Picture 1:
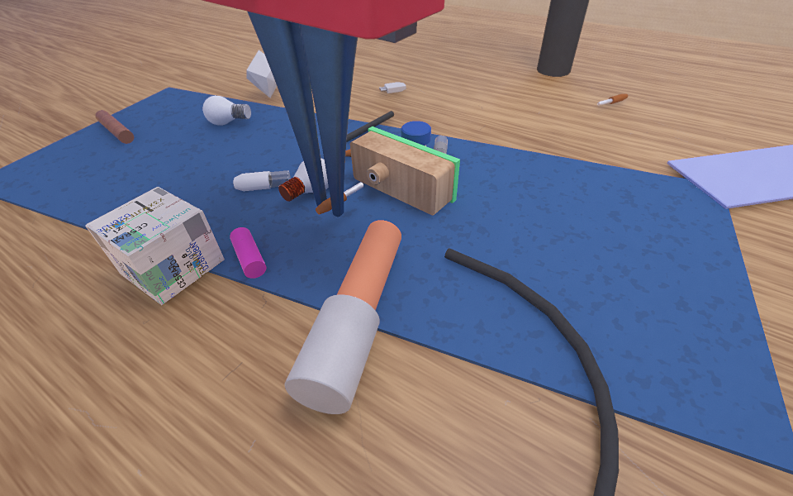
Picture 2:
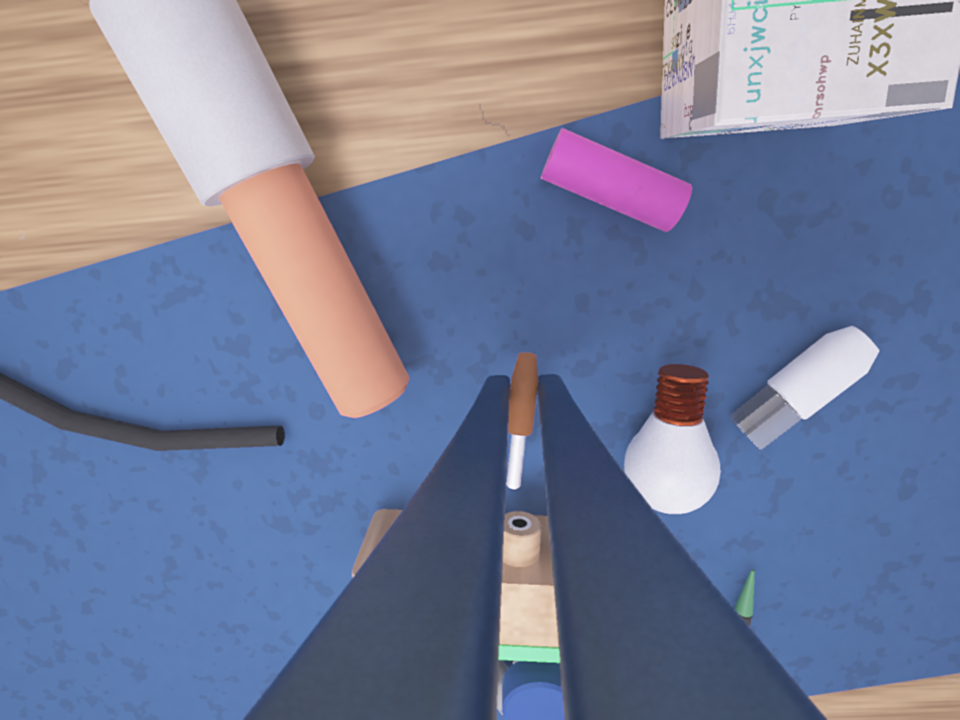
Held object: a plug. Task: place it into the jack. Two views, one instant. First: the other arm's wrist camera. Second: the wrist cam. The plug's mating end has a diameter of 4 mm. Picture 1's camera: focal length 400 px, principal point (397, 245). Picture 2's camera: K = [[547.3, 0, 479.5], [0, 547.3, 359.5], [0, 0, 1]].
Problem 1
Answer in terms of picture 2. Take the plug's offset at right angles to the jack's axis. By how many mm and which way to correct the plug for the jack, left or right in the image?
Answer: 2 mm right
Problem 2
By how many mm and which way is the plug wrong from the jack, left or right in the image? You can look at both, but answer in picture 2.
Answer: 2 mm left
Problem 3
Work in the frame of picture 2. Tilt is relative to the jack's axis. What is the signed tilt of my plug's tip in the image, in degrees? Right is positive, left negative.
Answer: -3.3°
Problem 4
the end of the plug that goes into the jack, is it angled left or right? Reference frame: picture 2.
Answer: left
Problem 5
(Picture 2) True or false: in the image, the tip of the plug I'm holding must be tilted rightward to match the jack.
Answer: True
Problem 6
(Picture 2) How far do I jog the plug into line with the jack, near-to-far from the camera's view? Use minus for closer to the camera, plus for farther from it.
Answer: +2 mm
